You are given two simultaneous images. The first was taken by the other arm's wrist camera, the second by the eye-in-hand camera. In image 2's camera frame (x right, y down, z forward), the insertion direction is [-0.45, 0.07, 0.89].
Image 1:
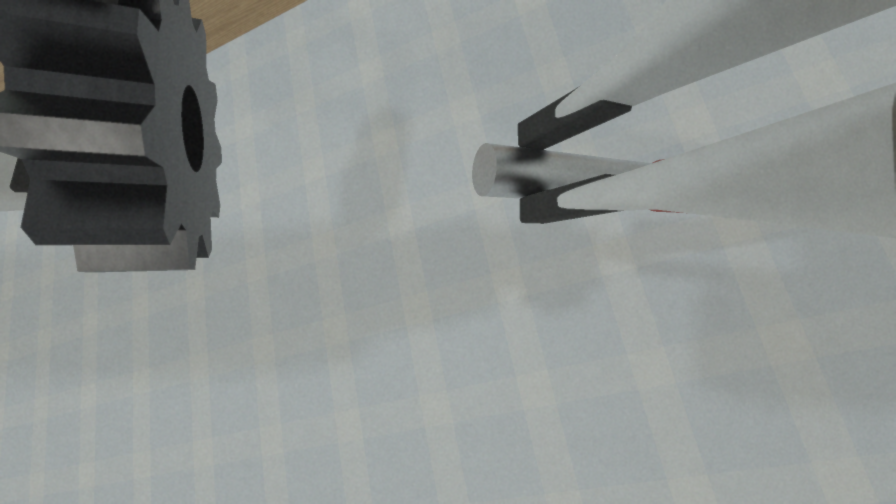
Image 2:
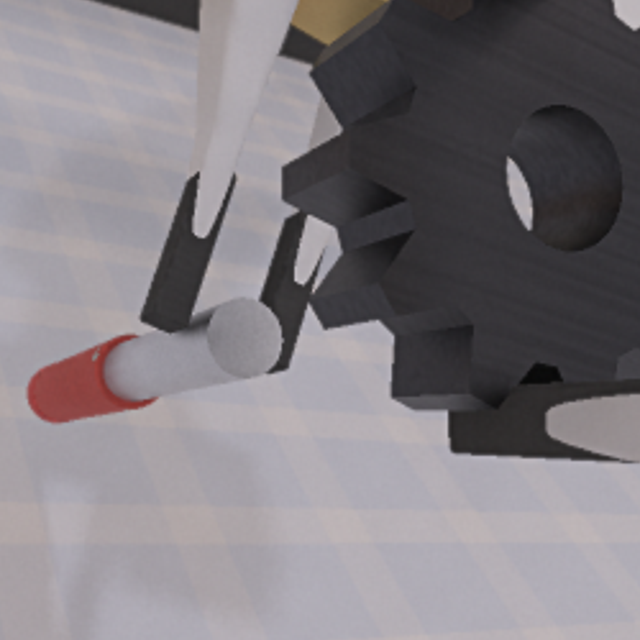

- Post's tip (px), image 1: (483, 169)
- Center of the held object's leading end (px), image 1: (193, 129)
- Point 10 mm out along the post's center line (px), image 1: (445, 166)
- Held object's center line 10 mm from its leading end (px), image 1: (117, 123)
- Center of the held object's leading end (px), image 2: (480, 207)
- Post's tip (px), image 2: (245, 337)
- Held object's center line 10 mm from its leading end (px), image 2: (542, 186)
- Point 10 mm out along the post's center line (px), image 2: (272, 329)
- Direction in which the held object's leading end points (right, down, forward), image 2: [-0.43, 0.03, 0.90]
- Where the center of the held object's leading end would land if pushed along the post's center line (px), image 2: (258, 293)
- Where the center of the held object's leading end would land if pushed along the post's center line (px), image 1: (499, 161)

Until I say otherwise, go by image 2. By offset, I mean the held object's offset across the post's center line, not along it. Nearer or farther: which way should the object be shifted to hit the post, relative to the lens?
Nearer

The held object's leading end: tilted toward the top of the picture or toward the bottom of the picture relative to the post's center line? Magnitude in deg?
2° up

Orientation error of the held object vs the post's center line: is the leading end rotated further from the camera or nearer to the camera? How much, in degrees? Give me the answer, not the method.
1° further

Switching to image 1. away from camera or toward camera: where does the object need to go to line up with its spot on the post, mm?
away from camera, 7.2 mm

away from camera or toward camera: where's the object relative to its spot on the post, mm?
toward camera, 7.2 mm

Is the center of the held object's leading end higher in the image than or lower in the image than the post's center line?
Higher

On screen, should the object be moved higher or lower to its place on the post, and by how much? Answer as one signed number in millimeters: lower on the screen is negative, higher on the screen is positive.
-2.3 mm
